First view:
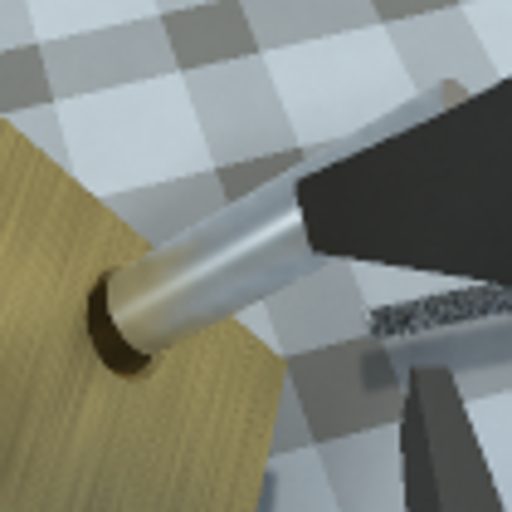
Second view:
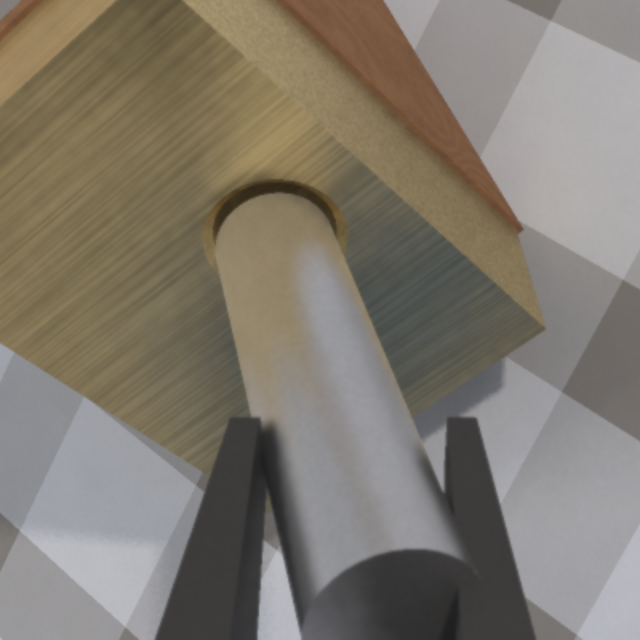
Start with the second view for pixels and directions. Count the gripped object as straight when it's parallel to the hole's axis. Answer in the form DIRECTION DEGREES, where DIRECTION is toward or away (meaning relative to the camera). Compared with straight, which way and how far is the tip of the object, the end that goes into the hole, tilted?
away 10
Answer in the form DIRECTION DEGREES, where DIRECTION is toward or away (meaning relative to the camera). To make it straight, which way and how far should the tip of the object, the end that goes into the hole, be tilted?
toward 10
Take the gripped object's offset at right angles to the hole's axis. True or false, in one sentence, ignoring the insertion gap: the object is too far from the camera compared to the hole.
False, it is not too far from the camera.
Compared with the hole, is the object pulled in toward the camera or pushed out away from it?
Pulled in
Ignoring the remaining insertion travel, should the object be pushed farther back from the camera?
Yes.
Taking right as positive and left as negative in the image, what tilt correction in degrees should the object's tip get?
8°
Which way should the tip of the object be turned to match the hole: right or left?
Right
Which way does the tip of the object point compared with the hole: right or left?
Left
